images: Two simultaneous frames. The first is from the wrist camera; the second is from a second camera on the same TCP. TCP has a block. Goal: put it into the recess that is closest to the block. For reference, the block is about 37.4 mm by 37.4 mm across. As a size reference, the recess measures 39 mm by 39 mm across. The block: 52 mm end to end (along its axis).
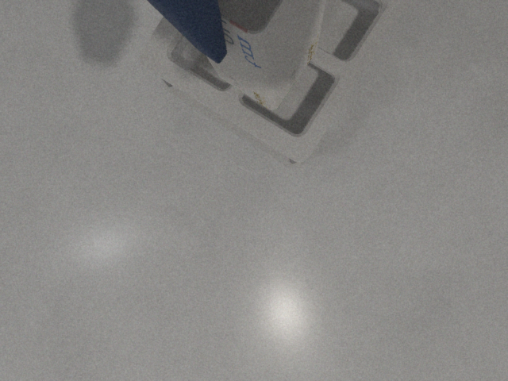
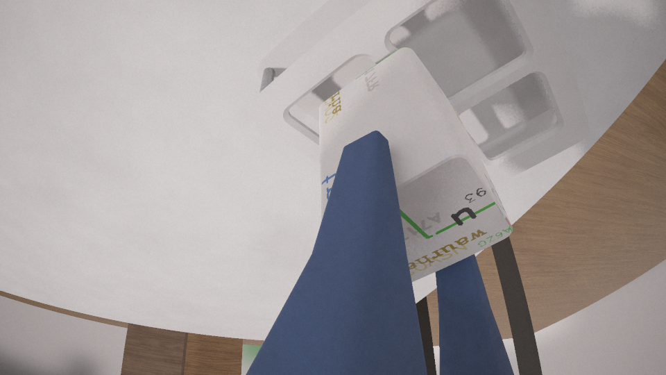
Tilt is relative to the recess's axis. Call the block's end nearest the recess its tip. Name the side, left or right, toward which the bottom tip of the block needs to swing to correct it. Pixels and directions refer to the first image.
left

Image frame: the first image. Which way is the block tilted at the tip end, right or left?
Right

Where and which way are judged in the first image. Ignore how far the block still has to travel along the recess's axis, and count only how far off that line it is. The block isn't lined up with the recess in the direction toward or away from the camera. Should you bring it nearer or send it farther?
Nearer

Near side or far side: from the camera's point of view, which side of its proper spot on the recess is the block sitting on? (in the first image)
Far side

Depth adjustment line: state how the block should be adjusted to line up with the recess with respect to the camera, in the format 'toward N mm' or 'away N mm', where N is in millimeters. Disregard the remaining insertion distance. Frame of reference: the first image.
toward 6.6 mm

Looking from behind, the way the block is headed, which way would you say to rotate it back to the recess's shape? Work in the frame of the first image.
Counterclockwise.

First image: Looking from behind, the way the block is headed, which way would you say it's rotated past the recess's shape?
Clockwise.

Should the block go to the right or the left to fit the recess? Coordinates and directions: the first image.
It should go to the right.

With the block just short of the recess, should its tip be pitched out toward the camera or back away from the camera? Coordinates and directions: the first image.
Out toward the camera

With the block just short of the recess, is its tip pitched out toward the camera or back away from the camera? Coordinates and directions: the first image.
Back away from the camera

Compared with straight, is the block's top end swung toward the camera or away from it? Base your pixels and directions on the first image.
The top end is swung toward the camera.
